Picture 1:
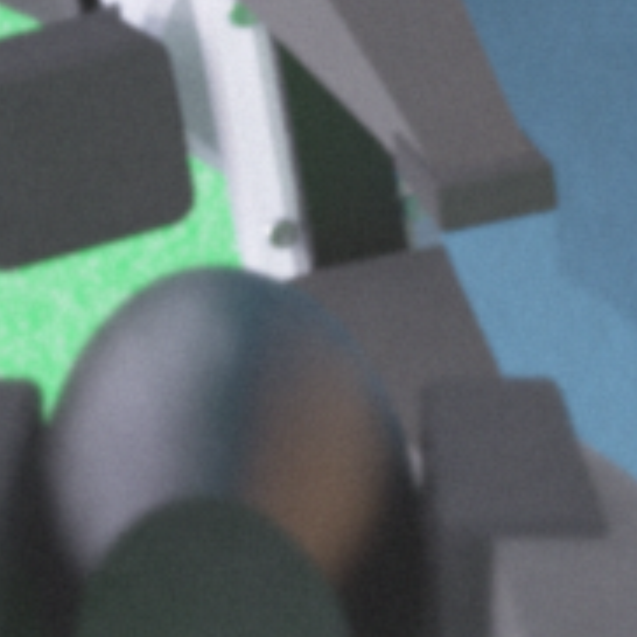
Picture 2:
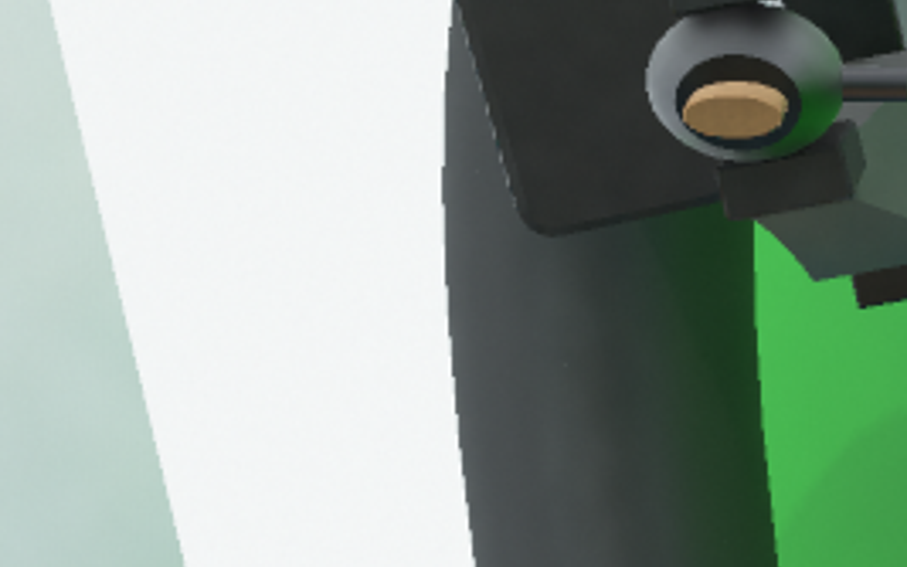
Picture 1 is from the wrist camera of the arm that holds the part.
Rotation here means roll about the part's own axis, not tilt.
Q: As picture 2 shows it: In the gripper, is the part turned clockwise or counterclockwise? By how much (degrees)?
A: 11.3 degrees clockwise

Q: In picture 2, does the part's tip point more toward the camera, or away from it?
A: toward

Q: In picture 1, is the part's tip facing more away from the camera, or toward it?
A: away
